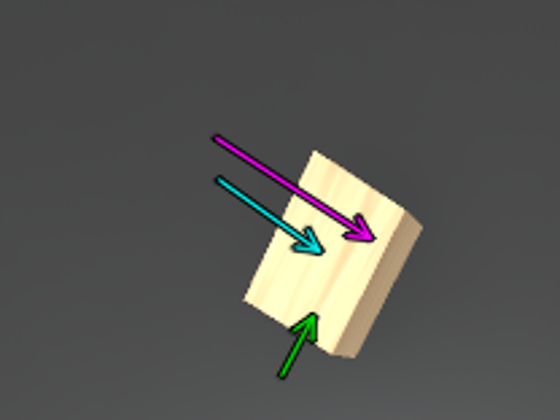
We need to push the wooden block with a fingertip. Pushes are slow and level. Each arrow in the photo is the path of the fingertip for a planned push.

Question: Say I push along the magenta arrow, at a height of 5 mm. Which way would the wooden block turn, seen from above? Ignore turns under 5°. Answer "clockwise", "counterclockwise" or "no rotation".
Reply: clockwise
